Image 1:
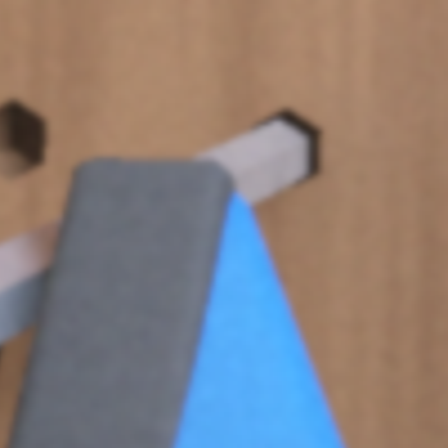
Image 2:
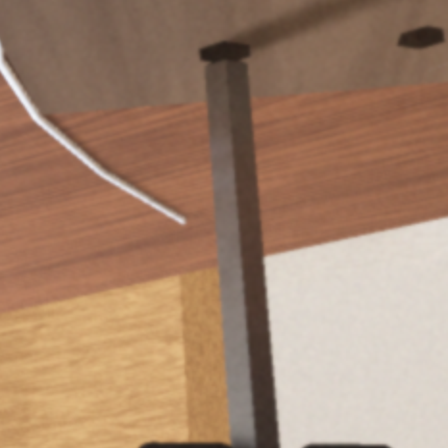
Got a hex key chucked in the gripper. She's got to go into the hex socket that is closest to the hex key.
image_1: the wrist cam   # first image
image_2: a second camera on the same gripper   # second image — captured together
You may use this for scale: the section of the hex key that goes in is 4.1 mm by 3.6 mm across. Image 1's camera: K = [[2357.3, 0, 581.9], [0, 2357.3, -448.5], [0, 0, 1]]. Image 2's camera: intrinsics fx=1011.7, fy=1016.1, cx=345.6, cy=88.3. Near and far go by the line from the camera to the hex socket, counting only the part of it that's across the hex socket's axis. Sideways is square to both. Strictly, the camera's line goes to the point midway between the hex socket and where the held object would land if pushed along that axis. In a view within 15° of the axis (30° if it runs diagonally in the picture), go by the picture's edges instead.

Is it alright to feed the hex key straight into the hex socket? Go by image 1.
Yes. It's lined up and straight, so slide it straight in.
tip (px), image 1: [278, 155]
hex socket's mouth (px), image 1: [285, 149]
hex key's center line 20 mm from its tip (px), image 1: [160, 213]
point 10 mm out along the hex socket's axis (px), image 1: [232, 176]
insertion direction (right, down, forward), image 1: [0.17, 0.10, 0.98]
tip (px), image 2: [226, 67]
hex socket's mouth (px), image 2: [225, 52]
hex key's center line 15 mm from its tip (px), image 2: [239, 242]
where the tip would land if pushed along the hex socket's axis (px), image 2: [225, 52]
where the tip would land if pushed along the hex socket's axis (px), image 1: [285, 151]
